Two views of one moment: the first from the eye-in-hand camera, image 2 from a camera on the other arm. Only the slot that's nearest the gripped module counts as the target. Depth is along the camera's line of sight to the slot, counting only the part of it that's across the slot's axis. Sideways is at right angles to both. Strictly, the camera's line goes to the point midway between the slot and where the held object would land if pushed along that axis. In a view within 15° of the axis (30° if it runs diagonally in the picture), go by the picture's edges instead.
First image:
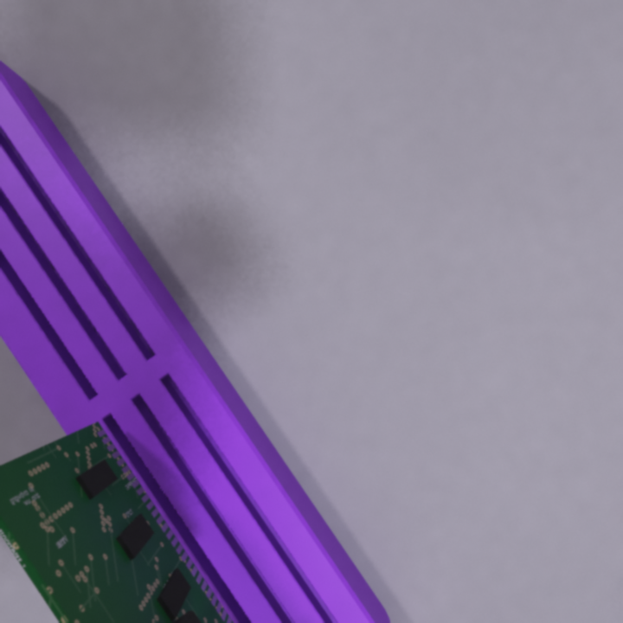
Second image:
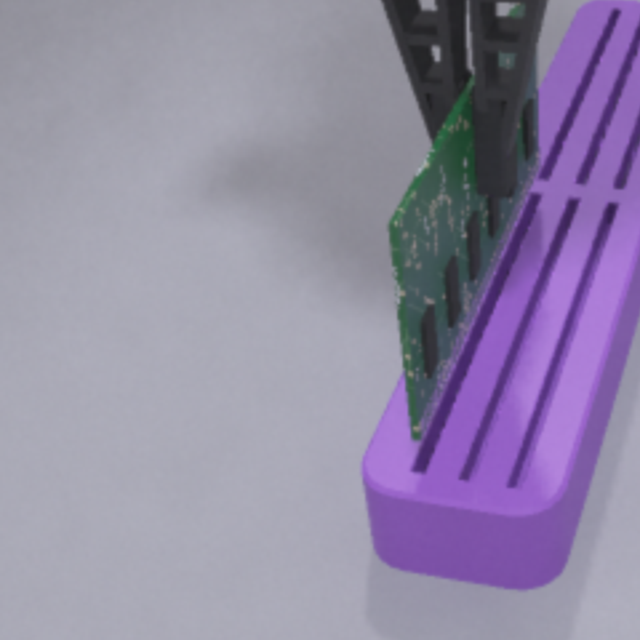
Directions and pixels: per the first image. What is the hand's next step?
It's lined up and straight, so push it straight in.
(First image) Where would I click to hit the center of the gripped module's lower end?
[202, 581]
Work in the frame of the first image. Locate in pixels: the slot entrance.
[208, 568]
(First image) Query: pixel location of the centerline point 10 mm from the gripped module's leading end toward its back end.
[192, 603]
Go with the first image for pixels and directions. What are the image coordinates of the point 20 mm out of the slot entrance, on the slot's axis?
[188, 612]
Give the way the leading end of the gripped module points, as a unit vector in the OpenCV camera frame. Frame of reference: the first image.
[0.02, 0.02, 1.00]
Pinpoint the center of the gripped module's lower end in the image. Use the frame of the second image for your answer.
[483, 288]
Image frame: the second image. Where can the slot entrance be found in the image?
[483, 315]
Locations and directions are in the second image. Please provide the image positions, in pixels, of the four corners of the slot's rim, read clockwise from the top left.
[529, 195], [540, 197], [426, 467], [412, 465]
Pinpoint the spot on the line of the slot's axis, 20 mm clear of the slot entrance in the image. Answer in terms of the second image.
[479, 233]
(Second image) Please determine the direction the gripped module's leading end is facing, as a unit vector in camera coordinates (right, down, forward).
[0.00, 0.78, 0.63]
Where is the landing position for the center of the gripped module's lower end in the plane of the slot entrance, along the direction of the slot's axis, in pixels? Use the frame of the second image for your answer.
[484, 315]
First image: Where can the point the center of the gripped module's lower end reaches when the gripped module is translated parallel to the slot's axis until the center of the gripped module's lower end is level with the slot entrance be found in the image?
[208, 568]
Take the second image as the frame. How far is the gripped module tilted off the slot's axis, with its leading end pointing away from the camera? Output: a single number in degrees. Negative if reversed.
0
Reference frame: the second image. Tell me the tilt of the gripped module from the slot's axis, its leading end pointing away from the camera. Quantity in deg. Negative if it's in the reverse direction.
0
